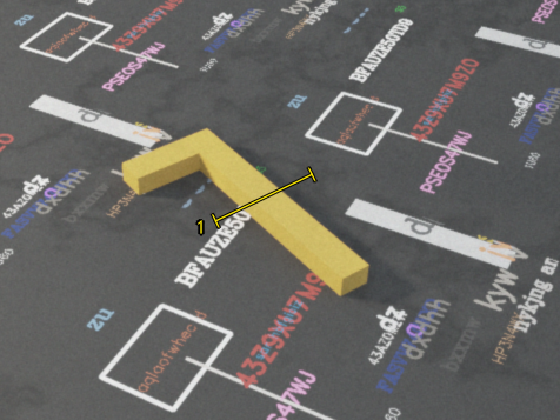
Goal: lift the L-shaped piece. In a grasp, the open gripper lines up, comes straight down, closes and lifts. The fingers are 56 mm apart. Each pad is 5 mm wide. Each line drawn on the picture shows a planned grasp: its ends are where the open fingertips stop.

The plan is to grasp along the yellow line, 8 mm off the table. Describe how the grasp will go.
It's held firmly, and lifts cleanly.
